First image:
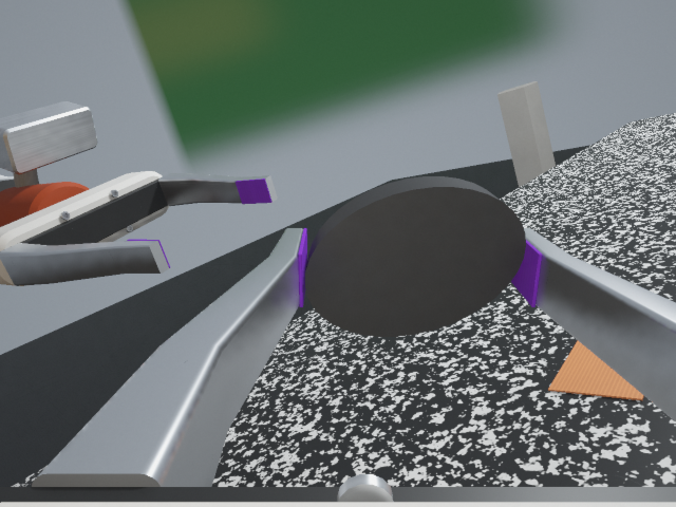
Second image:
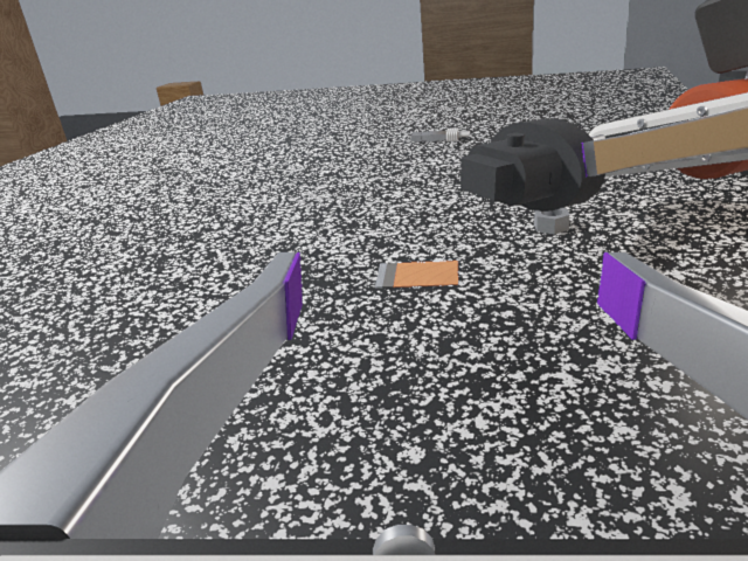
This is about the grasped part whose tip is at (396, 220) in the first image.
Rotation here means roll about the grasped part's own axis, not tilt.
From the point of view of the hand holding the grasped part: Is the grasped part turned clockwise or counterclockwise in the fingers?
counterclockwise
